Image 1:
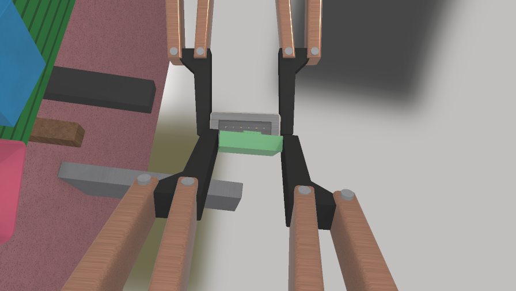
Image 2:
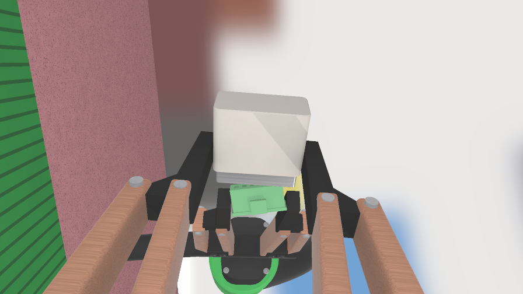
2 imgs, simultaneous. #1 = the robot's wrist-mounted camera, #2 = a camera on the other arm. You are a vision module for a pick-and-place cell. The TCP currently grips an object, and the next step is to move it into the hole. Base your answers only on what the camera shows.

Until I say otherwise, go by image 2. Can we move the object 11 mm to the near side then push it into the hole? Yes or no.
No. Tilt the object's back end 11.9 degrees left and 11.1 degrees to the far side, pivoting on its leading end. Then make that move, and guide it straight in.
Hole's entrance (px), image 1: (244, 127)
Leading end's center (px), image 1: (245, 147)
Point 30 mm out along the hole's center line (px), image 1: (243, 123)
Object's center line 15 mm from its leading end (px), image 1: (251, 141)
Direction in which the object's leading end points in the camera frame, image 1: [-0.22, 0.20, 0.95]
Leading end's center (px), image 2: (256, 184)
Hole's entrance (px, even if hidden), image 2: (255, 175)
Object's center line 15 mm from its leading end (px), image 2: (259, 208)
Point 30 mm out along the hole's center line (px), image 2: (251, 219)
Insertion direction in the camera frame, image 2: [0.08, -0.84, -0.54]
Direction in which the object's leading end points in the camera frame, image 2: [-0.12, -0.92, -0.36]
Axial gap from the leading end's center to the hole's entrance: 15 mm
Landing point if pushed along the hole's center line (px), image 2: (258, 162)
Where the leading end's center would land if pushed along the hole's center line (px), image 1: (245, 147)

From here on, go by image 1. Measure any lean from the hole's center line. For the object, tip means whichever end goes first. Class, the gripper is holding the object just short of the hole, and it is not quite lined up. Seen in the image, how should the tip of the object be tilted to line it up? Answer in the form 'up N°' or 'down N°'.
up 10.9°

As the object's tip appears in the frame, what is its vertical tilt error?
Tip tilted down

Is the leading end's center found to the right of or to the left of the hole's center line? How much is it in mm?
Right, 1 mm
